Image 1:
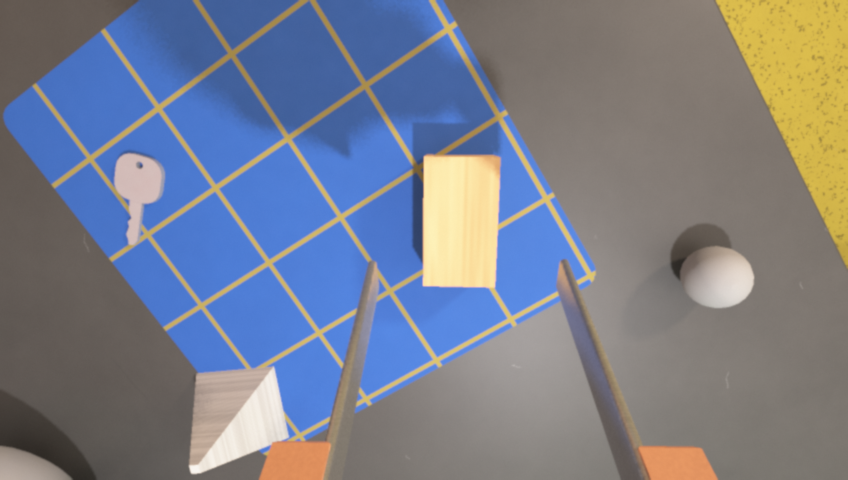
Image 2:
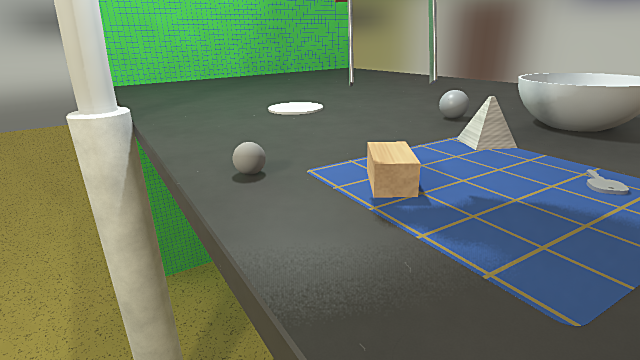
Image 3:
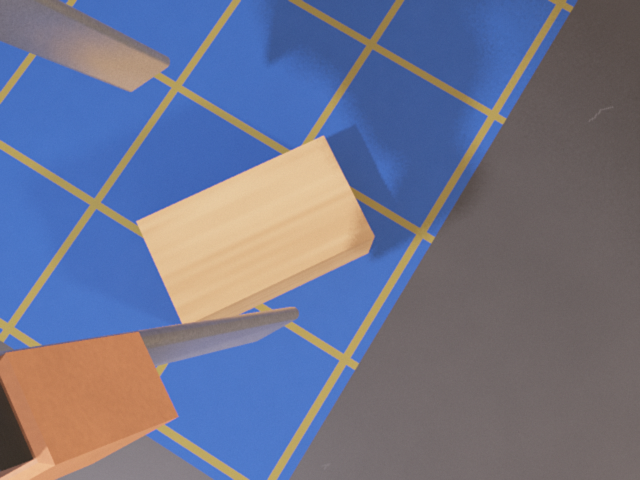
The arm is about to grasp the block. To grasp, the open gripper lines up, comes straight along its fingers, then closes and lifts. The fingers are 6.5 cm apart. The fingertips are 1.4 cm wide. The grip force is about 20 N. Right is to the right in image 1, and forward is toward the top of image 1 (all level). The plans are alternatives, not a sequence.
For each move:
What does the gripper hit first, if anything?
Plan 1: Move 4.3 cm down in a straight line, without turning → Nothing
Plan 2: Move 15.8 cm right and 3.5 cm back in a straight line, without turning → Nothing
